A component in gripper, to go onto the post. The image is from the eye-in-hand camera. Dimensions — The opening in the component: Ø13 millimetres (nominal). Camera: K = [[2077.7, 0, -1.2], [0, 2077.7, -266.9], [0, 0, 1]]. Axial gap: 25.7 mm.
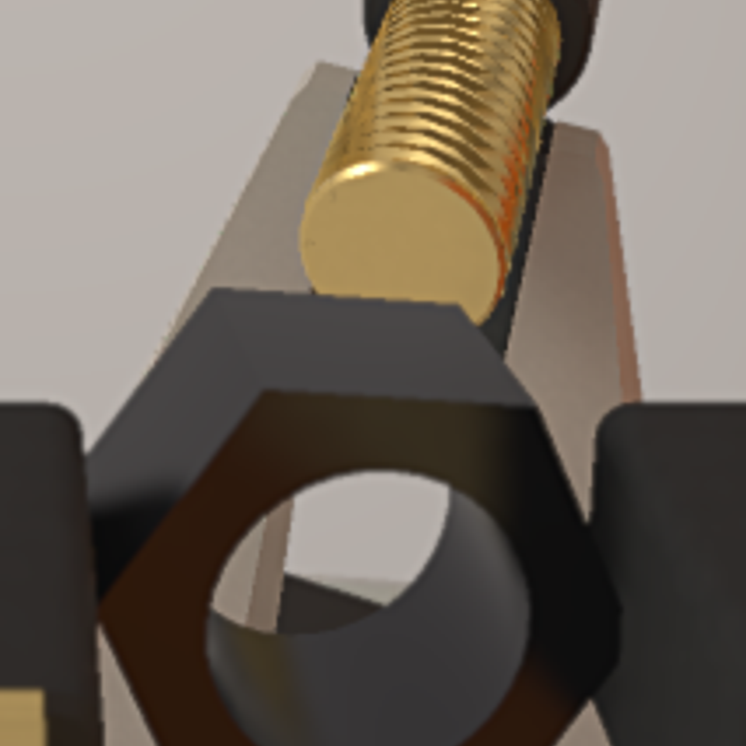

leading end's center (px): (306, 498)
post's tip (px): (399, 257)
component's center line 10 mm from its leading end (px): (367, 624)
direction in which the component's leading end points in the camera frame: [-0.10, -0.14, 0.99]
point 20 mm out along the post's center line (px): (328, 476)
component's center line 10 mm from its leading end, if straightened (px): (254, 653)
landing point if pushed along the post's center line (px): (402, 210)
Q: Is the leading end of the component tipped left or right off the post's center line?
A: left
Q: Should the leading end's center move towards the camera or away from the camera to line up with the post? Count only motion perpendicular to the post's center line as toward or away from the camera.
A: away
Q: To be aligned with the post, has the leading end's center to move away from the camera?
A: yes
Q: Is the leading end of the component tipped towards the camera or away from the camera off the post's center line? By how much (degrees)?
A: away, 16°
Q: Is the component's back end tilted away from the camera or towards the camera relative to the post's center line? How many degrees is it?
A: towards, 16°
